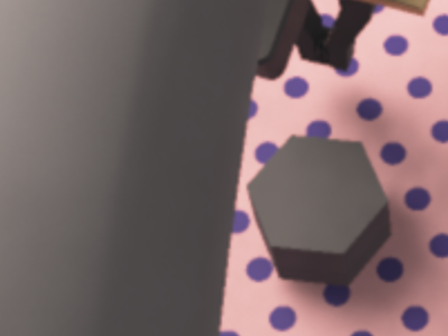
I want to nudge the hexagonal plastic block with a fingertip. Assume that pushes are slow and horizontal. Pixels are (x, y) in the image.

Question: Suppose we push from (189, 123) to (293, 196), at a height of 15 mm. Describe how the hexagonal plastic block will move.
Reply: It slides along with almost no turn.
